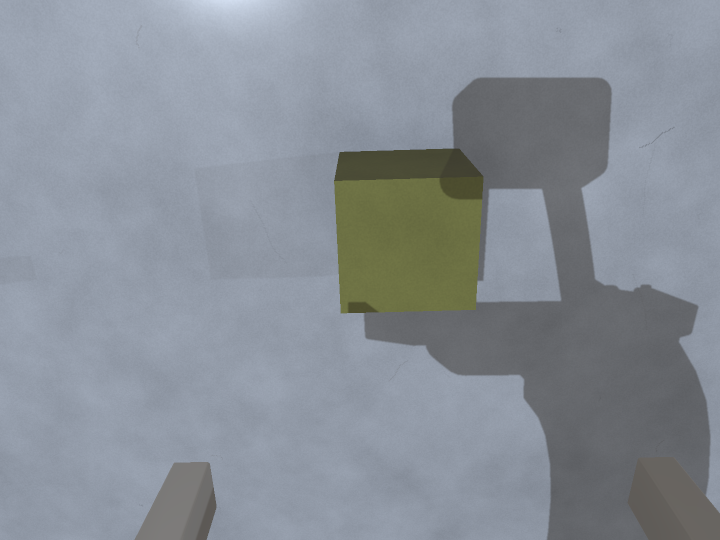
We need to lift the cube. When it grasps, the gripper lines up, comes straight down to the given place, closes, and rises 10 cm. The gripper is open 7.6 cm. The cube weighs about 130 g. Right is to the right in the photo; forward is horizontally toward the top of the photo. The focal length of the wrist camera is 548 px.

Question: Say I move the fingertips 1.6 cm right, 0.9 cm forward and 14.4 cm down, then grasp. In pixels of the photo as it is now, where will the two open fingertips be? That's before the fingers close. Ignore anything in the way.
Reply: (333, 209) and (516, 207)

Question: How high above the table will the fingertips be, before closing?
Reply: 2.1 cm

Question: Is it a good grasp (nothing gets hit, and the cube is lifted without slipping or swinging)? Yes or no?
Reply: Yes

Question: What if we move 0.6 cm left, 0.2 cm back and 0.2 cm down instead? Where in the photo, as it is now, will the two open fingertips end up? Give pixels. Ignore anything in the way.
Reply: (184, 485) and (591, 481)

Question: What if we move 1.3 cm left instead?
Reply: (143, 485) and (561, 481)
